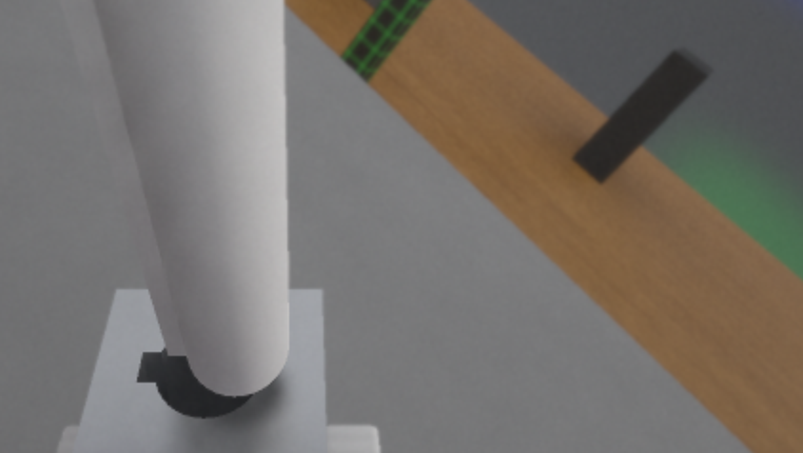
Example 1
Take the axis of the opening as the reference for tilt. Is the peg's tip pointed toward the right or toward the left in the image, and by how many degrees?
Toward the right, 2°
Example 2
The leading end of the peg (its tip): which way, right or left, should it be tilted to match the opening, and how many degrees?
Left, 2°
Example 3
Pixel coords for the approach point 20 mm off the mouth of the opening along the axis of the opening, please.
[195, 221]
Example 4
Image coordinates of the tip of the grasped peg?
[238, 345]
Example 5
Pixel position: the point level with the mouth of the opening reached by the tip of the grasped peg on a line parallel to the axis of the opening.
[239, 365]
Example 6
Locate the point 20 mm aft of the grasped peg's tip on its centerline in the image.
[224, 241]
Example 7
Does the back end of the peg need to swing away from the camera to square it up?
Yes
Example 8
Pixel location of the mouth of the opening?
[209, 367]
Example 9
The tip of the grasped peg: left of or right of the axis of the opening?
right
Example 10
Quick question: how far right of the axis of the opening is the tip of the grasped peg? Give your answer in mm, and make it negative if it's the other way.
3
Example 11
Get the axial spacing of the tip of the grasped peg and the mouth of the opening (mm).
3 mm
